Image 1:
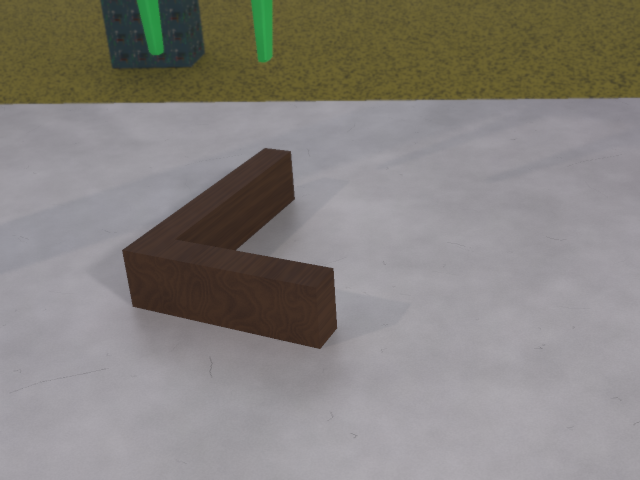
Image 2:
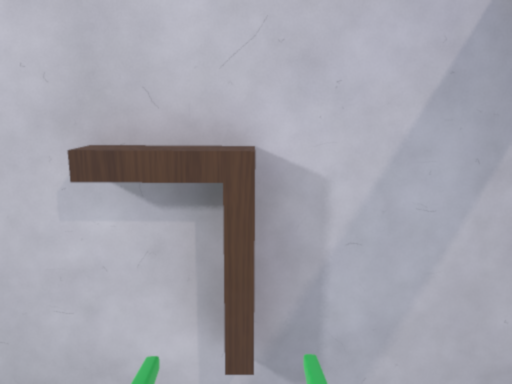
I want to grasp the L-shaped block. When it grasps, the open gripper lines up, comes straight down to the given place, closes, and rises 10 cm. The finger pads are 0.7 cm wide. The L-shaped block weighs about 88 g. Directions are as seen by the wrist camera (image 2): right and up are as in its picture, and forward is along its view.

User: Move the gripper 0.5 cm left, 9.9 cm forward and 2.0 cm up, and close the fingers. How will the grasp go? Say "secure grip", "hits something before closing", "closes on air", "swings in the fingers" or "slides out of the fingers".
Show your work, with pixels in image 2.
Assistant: Open fingertips: (187, 269) and (278, 268)
Their height above the table: 0.8 cm
Way in: clear.
The fingers overlap it by 2.5 cm from their tips.
Width at the pads: 1.8 cm
Once gripped, the pads press on it head-on.
Weight: about 88 g
Center of mass: (208, 224), 3.9 cm horizontally from the middle of where it's gripped
The pads can hold that.
Answer: secure grip

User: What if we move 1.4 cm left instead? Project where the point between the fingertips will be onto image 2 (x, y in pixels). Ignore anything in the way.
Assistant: (198, 361)

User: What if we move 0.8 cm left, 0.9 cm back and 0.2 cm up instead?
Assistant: (209, 365)
